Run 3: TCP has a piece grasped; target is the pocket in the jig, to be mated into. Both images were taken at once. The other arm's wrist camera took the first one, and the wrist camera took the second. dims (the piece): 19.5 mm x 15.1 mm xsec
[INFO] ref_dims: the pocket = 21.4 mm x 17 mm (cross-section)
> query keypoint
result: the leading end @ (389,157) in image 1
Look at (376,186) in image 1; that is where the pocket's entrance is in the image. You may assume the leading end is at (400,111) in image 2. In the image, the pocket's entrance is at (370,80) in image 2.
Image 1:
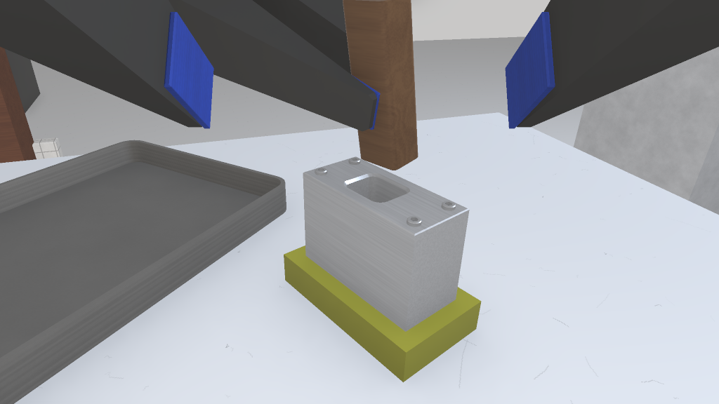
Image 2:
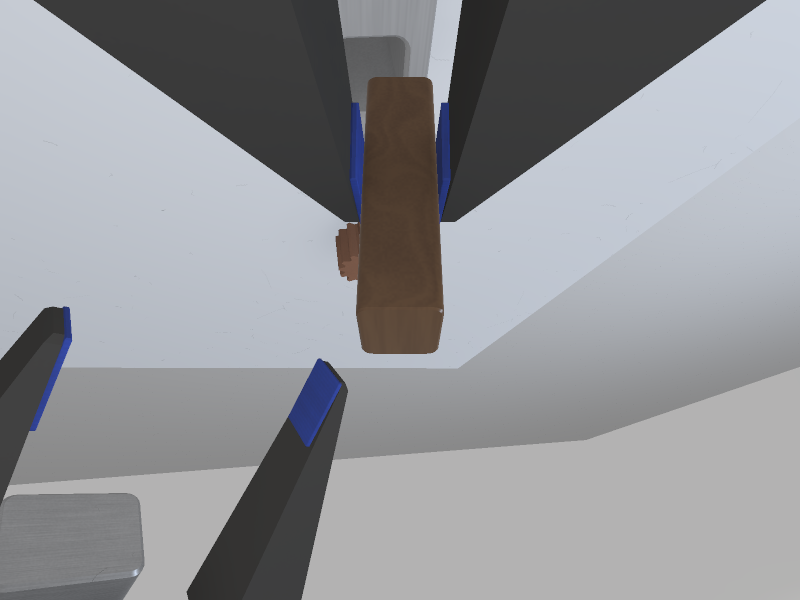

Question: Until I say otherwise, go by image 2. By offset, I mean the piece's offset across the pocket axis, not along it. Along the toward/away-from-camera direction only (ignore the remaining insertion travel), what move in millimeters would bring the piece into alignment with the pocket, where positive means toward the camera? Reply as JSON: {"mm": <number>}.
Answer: {"mm": 1.5}
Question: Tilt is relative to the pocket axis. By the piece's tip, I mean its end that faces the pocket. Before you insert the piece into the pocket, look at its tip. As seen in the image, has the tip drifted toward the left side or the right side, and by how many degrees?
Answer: The right side, 8 degrees
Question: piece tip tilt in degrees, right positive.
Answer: 8
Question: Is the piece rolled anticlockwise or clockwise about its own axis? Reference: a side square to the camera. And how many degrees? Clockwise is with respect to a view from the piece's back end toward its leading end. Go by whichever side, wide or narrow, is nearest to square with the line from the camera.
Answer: 0 deg
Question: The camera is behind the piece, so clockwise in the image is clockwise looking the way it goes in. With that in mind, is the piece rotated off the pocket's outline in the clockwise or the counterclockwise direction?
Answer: It's rotated off in the counterclockwise direction.
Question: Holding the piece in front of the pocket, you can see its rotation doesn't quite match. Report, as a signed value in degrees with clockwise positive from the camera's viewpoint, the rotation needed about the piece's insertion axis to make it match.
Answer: +3 degrees
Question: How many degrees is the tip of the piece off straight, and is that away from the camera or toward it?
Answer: 3°, away from the camera
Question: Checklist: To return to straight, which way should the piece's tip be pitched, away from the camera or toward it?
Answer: The tip should be pitched 3° toward the camera.
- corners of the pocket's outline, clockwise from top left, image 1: (342,183), (374,172), (410,190), (379,202)
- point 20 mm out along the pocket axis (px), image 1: (378,139)
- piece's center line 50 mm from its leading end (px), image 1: (378,26)
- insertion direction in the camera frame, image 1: [-0.02, 0.89, 0.46]
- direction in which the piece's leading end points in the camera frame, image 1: [0.11, 0.84, 0.53]
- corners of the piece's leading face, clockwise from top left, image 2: (366,75), (433,75), (428,142), (371,142)
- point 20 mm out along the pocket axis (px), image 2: (380,138)
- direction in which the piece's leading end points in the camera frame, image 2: [0.00, -0.87, 0.49]
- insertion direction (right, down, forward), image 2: [-0.14, -0.88, 0.45]
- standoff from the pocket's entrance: 11.2 mm
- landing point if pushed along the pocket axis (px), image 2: (393,80)
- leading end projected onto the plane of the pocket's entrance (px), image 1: (387,183)
